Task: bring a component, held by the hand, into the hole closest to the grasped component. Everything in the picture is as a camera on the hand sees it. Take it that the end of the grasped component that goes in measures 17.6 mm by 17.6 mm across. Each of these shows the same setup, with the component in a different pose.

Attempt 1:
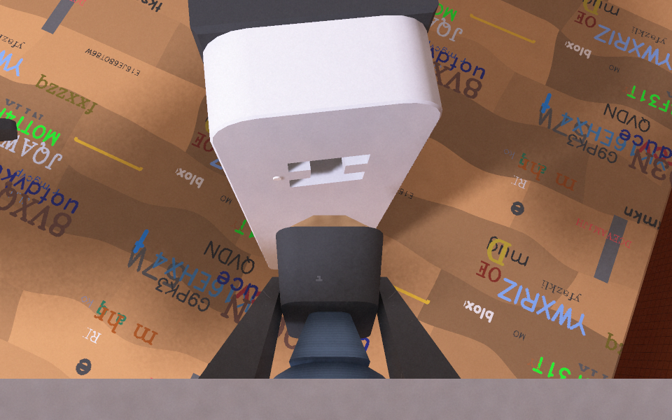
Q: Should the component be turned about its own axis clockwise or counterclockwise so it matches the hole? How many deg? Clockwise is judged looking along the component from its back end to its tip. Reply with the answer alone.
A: clockwise, 2°
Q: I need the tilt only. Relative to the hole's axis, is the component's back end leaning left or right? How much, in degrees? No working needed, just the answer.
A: left, 7°
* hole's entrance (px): (327, 171)
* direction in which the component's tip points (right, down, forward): [0.00, -0.89, 0.45]

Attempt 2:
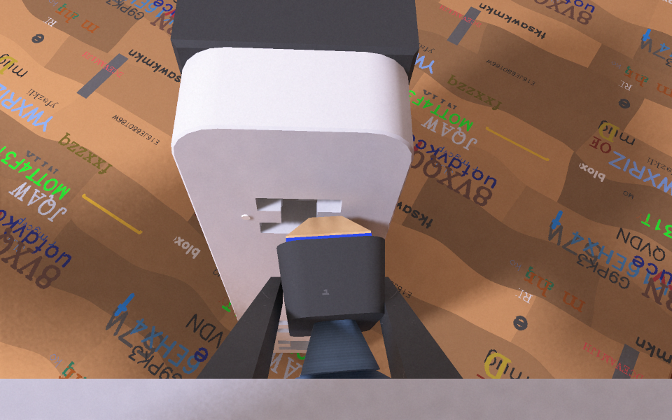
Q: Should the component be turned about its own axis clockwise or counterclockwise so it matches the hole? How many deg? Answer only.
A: 0°
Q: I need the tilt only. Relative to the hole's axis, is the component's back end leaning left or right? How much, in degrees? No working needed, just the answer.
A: right, 5°
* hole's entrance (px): (299, 217)
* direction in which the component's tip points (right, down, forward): [-0.08, -0.94, 0.34]

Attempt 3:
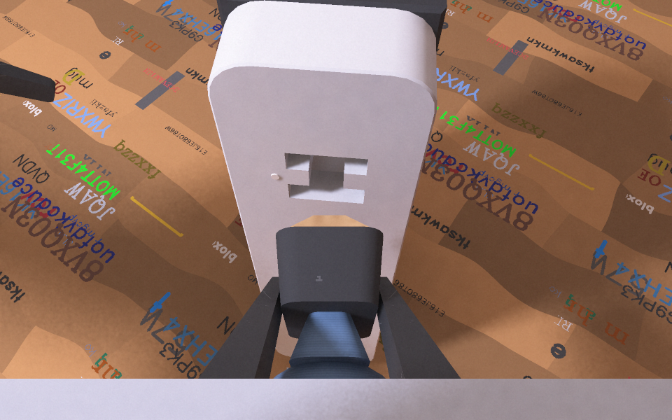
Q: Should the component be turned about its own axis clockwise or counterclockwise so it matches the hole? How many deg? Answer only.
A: 0°
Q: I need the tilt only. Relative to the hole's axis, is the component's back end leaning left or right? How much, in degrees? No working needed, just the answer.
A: right, 5°
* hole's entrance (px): (326, 179)
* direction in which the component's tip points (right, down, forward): [0.00, -0.89, 0.45]

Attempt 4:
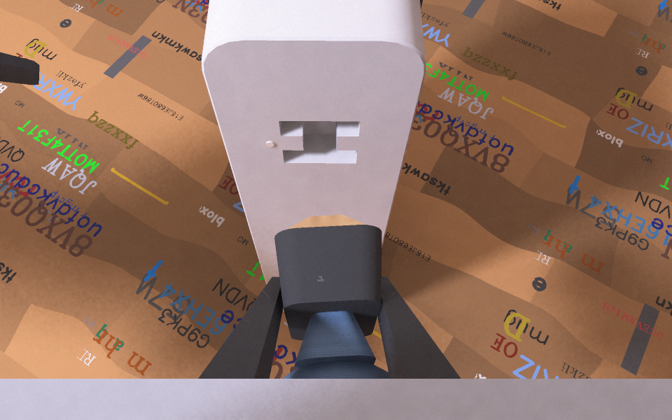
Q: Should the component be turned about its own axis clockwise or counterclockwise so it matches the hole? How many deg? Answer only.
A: 0°
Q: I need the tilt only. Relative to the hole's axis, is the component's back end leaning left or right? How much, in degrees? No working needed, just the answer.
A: right, 3°
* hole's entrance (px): (319, 143)
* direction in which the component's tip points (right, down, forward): [-0.06, -0.89, 0.45]

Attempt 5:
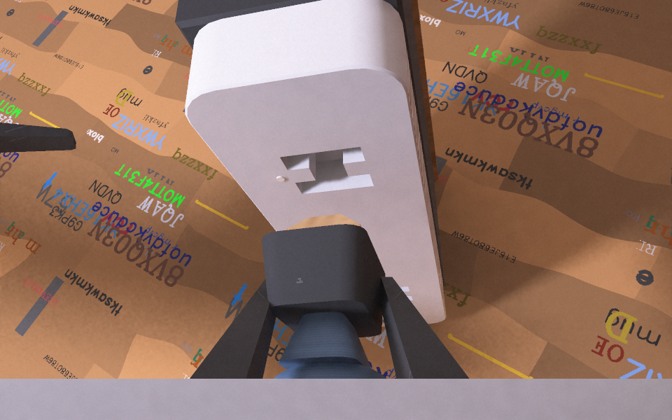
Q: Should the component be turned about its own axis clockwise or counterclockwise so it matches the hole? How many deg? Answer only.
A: 0°
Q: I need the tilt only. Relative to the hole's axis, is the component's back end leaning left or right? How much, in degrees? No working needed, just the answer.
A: right, 1°
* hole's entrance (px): (328, 172)
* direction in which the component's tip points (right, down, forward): [-0.01, -0.90, 0.44]

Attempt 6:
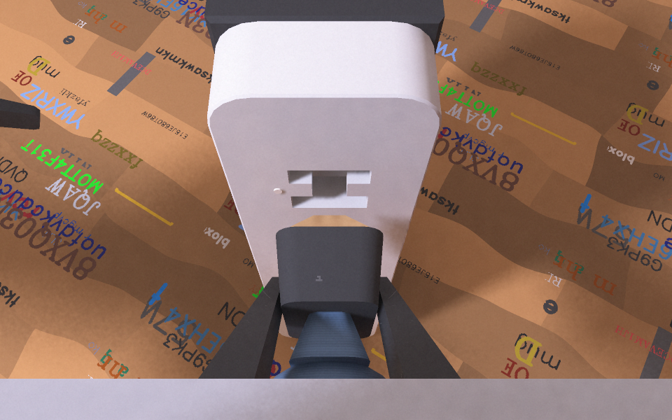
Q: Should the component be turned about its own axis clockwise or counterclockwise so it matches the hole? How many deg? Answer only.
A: 0°
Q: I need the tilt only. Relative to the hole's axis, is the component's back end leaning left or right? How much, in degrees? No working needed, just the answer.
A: 0°
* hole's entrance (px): (329, 190)
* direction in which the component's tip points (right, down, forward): [0.00, -0.89, 0.45]

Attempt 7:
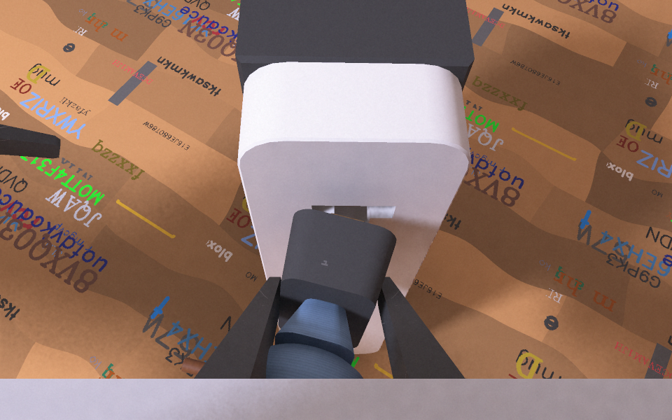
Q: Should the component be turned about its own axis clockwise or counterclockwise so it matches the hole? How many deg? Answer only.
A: counterclockwise, 4°
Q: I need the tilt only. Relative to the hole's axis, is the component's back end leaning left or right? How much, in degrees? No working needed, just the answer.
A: left, 13°
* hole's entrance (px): (351, 223)
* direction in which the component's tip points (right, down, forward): [0.23, -0.81, 0.54]

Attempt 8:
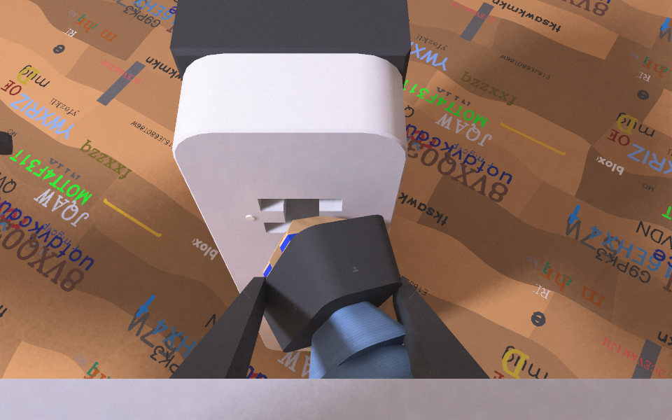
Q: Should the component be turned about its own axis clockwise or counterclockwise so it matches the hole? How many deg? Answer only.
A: counterclockwise, 23°
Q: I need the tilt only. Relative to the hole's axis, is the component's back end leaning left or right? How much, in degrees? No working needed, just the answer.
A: right, 22°
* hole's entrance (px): (301, 216)
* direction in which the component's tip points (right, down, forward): [-0.37, -0.83, 0.41]
